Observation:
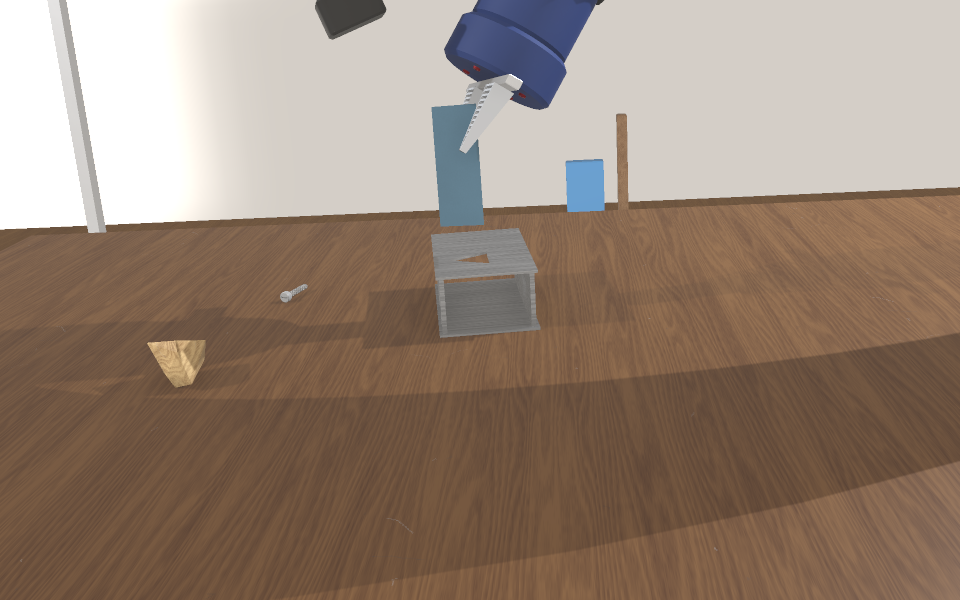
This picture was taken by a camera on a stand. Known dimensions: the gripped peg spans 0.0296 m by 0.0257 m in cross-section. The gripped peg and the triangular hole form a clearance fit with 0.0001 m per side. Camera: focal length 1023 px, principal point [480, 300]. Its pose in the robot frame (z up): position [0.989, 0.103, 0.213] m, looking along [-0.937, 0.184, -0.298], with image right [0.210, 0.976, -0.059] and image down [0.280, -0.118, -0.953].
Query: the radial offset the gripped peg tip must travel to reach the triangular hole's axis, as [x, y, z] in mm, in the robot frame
[0.5, 4.1, 0.0]
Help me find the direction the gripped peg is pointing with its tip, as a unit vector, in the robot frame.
[0.13, -0.02, -0.99]
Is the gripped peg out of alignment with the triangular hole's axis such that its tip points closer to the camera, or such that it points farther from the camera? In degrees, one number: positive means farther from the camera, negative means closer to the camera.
-7
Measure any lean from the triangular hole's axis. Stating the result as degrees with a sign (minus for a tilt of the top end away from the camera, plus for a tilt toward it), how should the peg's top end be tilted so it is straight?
+7°
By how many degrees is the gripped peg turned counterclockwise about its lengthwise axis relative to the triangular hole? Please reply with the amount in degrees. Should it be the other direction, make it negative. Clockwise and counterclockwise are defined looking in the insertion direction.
8
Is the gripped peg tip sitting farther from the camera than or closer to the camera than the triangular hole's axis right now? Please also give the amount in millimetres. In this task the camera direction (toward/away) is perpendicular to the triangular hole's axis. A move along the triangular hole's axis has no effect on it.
Hard to tell from this view: probably between 9.0 mm closer and 2.0 mm farther. A closer look or another angle would help.
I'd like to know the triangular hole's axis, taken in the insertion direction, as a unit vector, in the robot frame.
[0.00, 0.00, -1.00]
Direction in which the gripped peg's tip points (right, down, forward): [0.07, 0.98, 0.17]
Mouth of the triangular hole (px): [474, 258]
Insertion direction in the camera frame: [0.06, 0.95, 0.30]
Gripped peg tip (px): [466, 224]
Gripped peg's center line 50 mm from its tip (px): [460, 146]
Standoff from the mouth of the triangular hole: 23.2 mm
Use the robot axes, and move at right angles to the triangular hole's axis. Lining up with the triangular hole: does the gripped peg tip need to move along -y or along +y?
+y
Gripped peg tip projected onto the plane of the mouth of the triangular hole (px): [468, 258]
